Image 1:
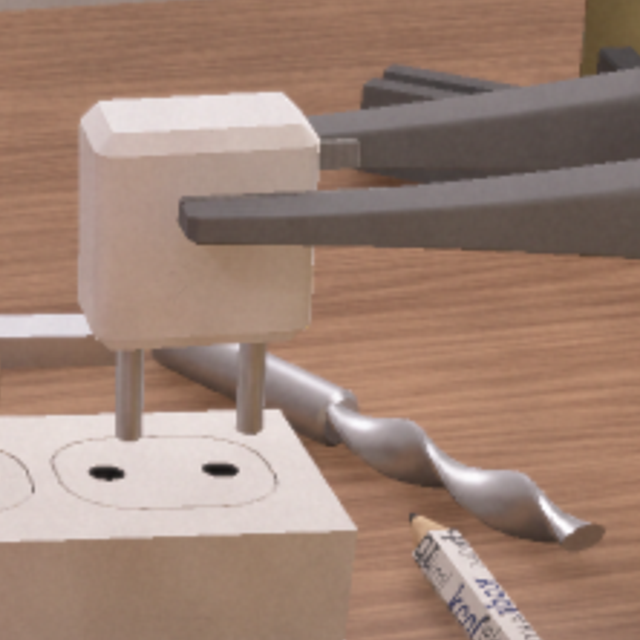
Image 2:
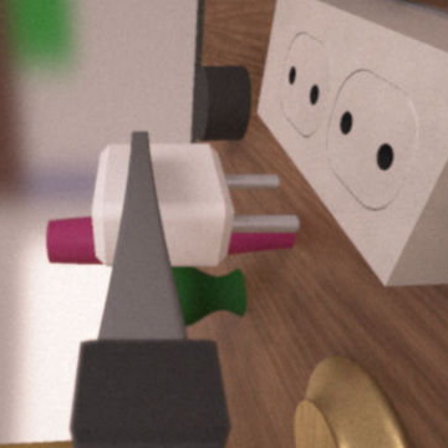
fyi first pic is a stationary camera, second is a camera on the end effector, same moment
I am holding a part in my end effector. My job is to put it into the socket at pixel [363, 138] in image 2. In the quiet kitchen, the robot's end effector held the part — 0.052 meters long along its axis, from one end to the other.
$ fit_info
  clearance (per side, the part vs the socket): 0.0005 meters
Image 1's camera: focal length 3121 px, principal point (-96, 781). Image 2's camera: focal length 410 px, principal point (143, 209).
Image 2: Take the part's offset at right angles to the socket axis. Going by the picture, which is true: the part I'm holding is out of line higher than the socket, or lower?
lower
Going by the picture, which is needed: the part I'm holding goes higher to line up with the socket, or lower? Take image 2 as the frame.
higher
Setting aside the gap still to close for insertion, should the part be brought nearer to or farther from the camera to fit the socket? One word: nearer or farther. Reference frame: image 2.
nearer
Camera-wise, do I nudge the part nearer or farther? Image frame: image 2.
nearer
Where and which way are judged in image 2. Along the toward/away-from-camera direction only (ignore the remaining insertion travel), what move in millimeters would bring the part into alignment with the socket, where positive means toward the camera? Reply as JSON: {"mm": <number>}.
{"mm": 11.1}
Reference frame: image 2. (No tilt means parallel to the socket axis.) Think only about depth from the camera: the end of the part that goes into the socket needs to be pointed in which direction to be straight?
Away from the camera
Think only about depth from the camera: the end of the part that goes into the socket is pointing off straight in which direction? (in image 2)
Toward the camera
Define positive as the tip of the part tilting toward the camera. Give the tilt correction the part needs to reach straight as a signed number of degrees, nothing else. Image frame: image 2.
-3
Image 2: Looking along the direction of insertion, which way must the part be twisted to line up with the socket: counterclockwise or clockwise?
counterclockwise
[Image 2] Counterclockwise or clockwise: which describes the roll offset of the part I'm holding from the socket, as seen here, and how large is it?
Clockwise, 3°.
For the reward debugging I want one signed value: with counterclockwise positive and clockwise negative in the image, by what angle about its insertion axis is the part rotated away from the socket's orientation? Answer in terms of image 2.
-3°
